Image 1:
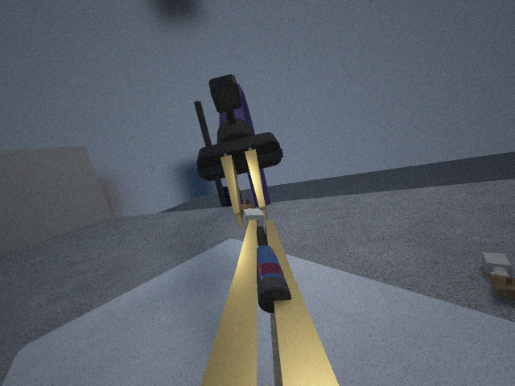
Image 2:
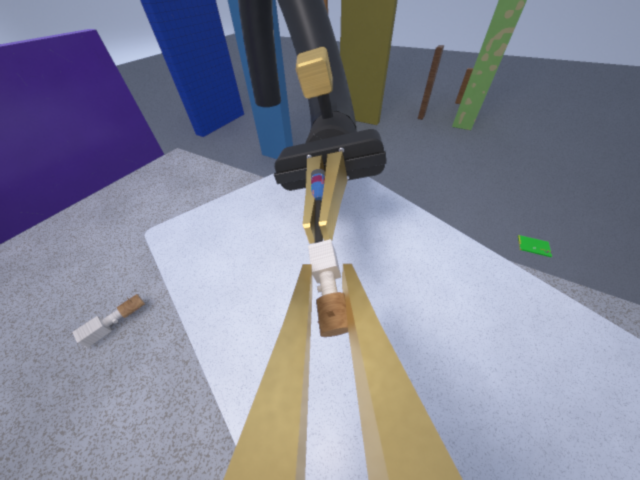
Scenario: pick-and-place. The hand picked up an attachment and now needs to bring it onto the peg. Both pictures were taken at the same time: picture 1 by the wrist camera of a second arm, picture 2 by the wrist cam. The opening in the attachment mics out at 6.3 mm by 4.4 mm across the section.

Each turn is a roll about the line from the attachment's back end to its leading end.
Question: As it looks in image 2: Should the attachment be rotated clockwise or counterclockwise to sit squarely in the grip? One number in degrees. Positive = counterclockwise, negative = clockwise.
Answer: -15.0

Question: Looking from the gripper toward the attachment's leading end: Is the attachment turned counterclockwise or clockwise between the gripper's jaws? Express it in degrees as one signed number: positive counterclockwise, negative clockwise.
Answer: 15.0
